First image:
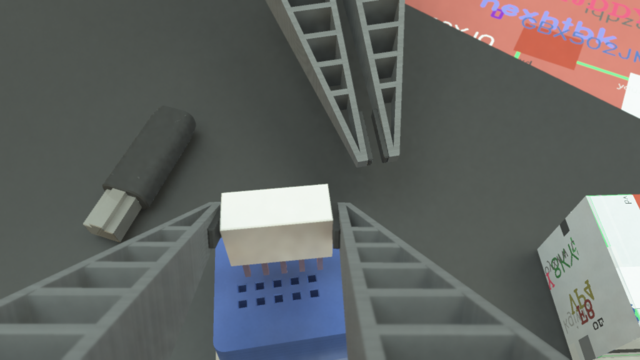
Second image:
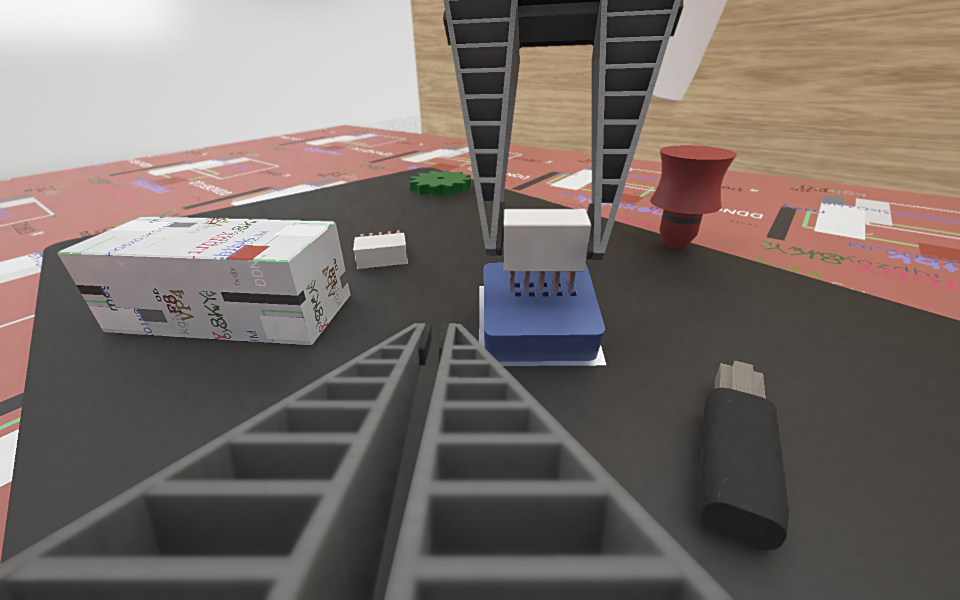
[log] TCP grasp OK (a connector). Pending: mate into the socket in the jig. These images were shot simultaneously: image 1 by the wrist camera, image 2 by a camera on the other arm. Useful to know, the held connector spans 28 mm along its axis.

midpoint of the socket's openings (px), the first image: [277, 290]
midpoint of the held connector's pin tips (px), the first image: [283, 263]
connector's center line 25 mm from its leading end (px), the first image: [276, 211]
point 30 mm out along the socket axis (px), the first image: [265, 220]
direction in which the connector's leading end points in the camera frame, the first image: [0.01, 0.64, 0.77]
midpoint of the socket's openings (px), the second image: [545, 289]
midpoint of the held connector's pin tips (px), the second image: [540, 287]
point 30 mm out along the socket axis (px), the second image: [553, 220]
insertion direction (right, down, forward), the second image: [0.03, 0.72, 0.69]
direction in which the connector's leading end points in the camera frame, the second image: [0.03, 0.80, 0.60]
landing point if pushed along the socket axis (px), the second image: [539, 298]
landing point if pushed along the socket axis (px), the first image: [285, 274]
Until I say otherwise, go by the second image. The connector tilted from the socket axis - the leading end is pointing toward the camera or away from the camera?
toward
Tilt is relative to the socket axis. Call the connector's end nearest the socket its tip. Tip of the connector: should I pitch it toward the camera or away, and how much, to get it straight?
Away, 7°
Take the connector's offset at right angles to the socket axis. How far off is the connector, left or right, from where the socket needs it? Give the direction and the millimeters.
1.7 mm left
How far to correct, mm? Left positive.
-1.7 mm
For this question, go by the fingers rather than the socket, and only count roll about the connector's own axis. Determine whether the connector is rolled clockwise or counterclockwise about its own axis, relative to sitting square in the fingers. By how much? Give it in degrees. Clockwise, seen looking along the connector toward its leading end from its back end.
counterclockwise, 6°
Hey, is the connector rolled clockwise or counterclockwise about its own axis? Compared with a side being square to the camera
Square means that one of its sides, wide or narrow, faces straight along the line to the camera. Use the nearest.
counterclockwise
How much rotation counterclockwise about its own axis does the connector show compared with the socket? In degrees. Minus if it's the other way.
-3
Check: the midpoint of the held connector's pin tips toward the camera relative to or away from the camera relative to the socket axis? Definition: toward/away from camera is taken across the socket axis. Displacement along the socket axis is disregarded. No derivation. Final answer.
toward
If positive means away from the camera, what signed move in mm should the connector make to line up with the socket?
+5.6 mm
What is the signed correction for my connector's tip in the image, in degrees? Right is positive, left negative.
-2°
